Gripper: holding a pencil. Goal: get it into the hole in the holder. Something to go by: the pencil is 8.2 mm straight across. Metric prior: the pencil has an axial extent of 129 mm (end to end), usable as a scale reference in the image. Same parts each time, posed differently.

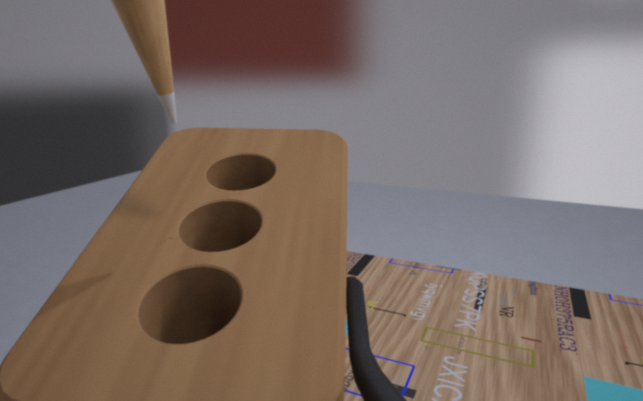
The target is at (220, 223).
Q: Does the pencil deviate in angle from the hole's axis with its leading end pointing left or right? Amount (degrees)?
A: 4 degrees right
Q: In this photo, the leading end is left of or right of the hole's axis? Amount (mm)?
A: 4.1 mm left
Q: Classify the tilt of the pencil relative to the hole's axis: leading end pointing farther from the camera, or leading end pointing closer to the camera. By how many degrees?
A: 6 degrees closer
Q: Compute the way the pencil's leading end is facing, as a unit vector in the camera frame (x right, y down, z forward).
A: [0.10, 0.85, 0.51]
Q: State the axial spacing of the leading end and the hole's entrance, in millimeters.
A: 21.1

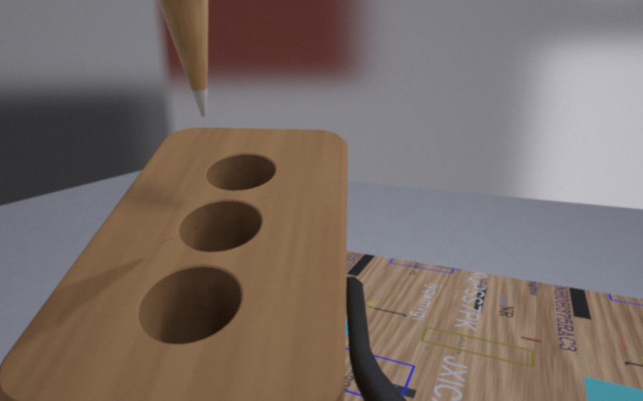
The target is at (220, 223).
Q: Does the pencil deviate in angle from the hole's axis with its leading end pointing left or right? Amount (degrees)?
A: 0 degrees
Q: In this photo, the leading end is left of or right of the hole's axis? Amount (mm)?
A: 0.5 mm right
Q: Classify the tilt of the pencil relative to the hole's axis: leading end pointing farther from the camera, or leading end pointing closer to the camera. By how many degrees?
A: 0 degrees
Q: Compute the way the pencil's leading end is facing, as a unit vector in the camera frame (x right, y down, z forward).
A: [0.00, 0.81, 0.58]
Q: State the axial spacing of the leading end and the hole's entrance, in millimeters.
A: 20.7

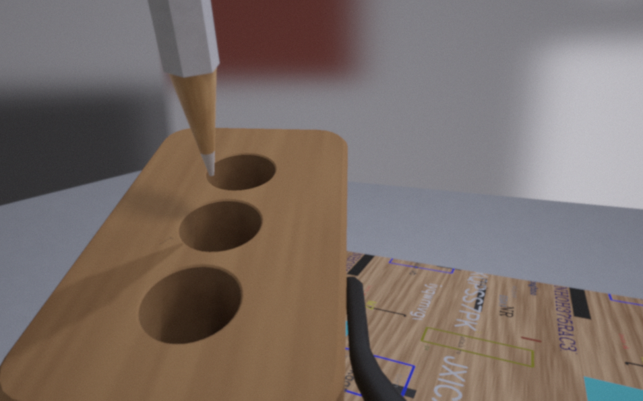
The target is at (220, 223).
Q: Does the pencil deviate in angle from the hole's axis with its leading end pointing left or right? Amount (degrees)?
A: 0 degrees
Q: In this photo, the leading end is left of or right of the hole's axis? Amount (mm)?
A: 0.0 mm
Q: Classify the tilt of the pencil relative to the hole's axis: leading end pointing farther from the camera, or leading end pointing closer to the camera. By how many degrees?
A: 0 degrees
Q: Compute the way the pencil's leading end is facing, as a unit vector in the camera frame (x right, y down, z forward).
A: [0.00, 0.81, 0.58]
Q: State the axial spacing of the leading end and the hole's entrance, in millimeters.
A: 10.6

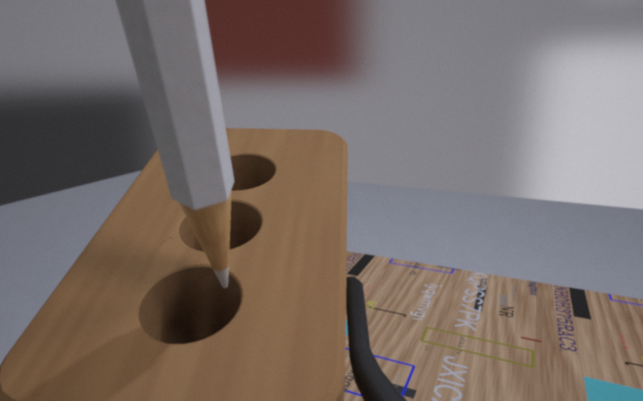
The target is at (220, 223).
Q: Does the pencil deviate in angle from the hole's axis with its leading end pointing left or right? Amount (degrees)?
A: 1 degree right
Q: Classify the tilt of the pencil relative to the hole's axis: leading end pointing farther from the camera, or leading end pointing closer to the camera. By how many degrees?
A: 2 degrees farther
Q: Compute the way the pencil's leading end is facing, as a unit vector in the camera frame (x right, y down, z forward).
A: [0.01, 0.79, 0.61]
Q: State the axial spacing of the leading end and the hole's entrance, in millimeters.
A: 0.4

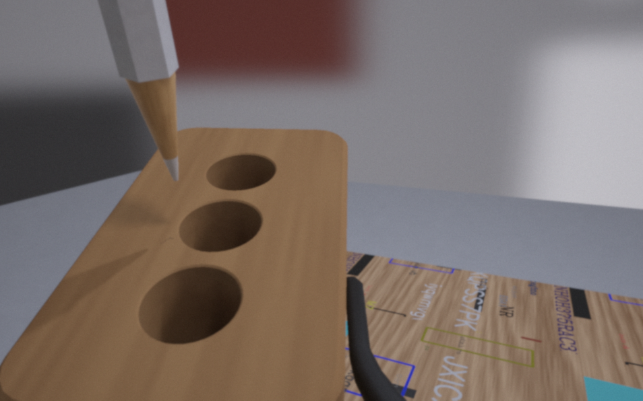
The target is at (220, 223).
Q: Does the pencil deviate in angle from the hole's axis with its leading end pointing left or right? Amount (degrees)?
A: 0 degrees
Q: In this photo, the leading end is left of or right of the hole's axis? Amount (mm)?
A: 5.9 mm left
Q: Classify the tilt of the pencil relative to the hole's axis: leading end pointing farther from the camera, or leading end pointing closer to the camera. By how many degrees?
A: 1 degree farther
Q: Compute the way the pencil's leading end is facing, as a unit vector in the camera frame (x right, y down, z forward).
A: [0.00, 0.81, 0.59]
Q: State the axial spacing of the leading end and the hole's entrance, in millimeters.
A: 10.6
